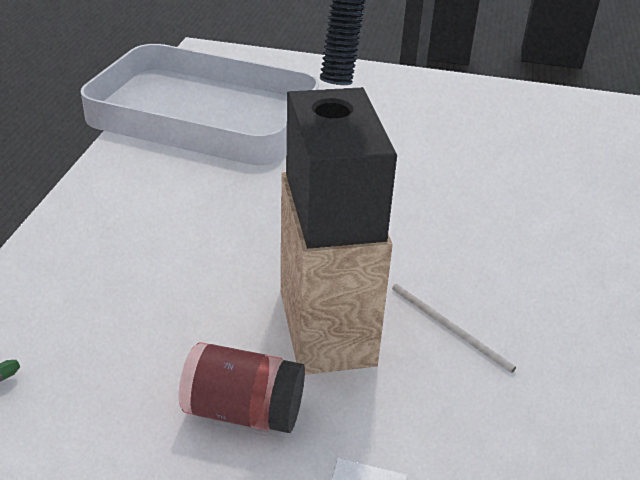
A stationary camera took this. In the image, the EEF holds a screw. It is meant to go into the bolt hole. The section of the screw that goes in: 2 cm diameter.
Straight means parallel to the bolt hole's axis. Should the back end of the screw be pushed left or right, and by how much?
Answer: Left, 6°

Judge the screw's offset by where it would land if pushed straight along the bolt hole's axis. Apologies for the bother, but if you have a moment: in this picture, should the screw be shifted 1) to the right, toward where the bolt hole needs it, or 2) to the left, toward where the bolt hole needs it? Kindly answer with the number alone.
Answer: 2

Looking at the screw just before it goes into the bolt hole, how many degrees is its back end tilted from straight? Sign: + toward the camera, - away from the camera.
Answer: -14°

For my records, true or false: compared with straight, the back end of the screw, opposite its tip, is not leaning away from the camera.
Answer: False

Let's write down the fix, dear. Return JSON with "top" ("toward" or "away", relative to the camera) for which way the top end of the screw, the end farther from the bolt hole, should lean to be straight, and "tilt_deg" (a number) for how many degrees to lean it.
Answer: {"top": "toward", "tilt_deg": 14}
